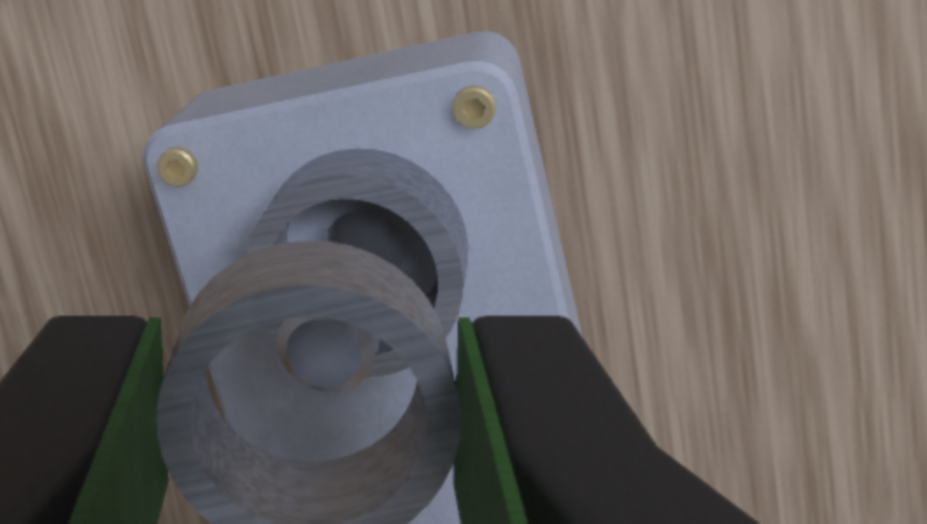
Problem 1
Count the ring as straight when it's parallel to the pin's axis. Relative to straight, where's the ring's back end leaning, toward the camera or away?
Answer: It's leaning toward the camera.
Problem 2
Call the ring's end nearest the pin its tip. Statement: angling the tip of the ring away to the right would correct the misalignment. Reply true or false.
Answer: true
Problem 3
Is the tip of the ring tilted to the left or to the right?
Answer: The tip is tilted to the left.
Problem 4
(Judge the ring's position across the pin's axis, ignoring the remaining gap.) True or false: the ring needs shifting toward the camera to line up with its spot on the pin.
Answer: False
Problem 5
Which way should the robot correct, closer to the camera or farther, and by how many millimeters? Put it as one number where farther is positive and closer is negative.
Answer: +2 mm
